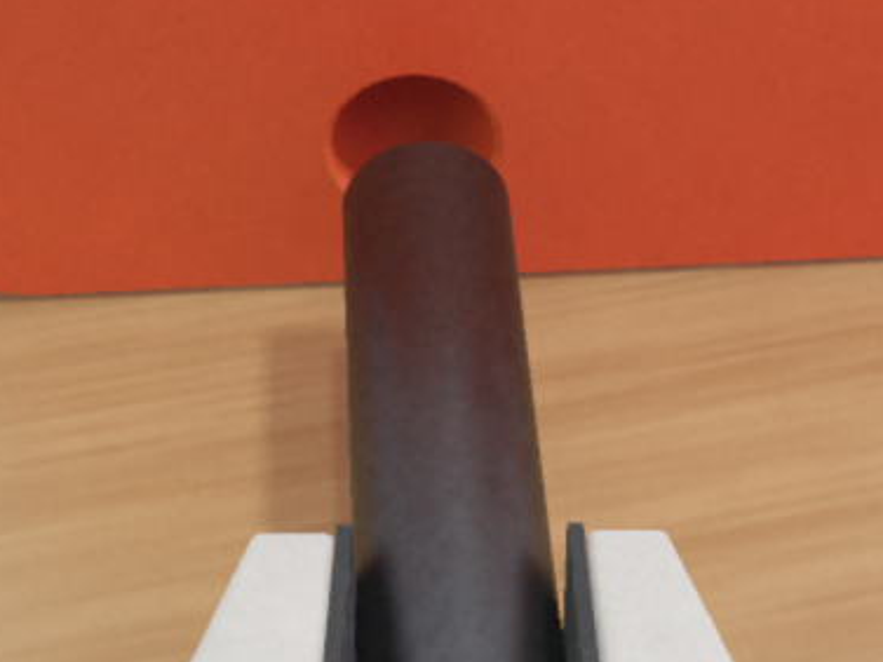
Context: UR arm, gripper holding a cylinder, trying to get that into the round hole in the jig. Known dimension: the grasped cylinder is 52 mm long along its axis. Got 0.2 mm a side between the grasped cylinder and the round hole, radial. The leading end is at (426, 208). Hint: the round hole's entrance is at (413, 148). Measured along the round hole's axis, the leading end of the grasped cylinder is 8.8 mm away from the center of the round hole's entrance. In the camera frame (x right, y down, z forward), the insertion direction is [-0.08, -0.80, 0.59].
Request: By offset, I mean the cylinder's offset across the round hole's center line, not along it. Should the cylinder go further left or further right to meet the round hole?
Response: left
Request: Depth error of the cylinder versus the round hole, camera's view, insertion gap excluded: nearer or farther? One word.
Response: nearer
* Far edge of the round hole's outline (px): (418, 210)
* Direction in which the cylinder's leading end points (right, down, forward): [-0.08, -0.80, 0.59]
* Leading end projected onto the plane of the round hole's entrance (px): (420, 137)
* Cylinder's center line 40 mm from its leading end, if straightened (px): (459, 624)
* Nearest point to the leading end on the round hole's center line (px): (419, 219)
